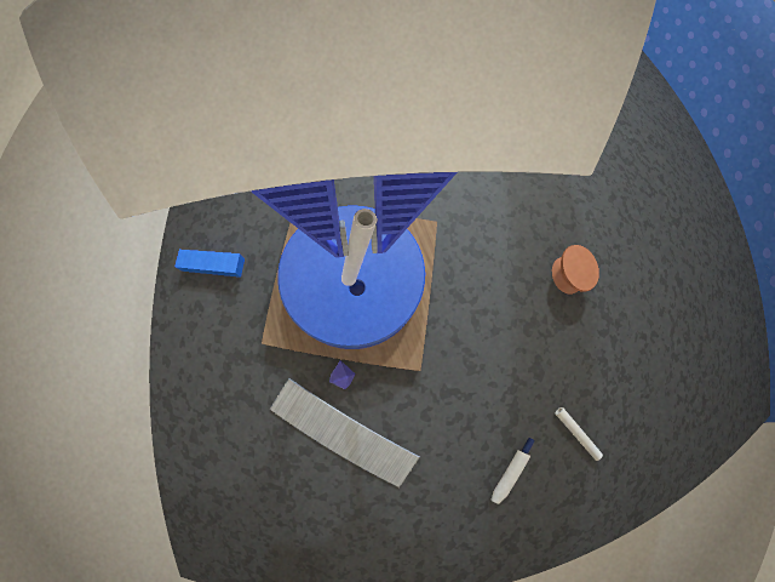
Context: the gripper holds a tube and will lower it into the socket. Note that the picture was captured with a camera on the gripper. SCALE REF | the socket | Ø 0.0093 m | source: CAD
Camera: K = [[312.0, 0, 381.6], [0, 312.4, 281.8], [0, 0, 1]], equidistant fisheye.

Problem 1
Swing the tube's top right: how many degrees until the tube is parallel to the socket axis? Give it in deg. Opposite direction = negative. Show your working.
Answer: Tip at (348, 278)
50 mm back along its center line: (361, 233)
If it were straight, that would be at (338, 235)
The difference has a component of 23.1 px right
At about 3.04 px/mm, that's 23.1 / 3.04 = 7.6 mm
Its top leans asin(7.6 / 50) = 9° that way, so its tip points left
Answer: -9
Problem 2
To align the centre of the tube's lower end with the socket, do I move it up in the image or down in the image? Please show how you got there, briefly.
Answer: Tip at (348, 278), socket at (357, 287)
Gap along the axis ≈ 29.4 mm
Pushed straight in, it lands at (352, 293)
Its miss has a component of 5.6 px down in the image
Scale that way ≈ 1.7 px/mm
Offset = 5.6 / 1.7 = 3.3 mm
Answer: Up
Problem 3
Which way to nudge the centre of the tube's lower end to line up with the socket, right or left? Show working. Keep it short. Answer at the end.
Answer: Tip at (348, 278), socket at (357, 287)
Gap along the axis ≈ 29.4 mm
Pushed straight in, it lands at (352, 293)
Its miss has a component of 4.5 px left
Scale that way ≈ 1.75 px/mm
Offset = 4.5 / 1.75 = 2.6 mm
Answer: Right
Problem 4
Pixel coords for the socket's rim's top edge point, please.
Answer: (357, 280)
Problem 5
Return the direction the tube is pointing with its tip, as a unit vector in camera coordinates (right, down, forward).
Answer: [-0.18, 0.29, 0.94]
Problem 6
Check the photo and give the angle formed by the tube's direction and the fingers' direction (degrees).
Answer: 21°
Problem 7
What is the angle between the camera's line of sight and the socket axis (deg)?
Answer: 15°
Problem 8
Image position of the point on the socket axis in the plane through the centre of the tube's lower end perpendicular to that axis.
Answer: (354, 272)
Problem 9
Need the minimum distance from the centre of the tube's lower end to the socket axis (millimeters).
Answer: 4.2 mm
